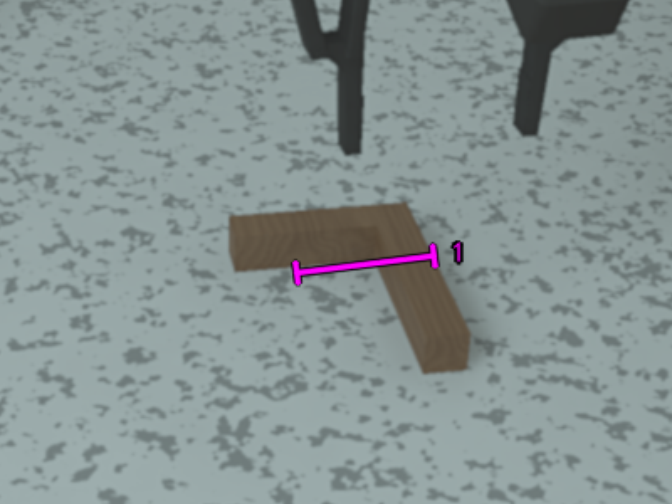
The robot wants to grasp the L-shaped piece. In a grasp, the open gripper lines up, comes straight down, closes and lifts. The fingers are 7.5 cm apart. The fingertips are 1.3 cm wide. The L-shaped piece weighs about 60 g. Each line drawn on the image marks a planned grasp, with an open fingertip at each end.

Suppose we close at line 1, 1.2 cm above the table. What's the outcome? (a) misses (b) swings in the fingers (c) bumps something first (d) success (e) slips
d
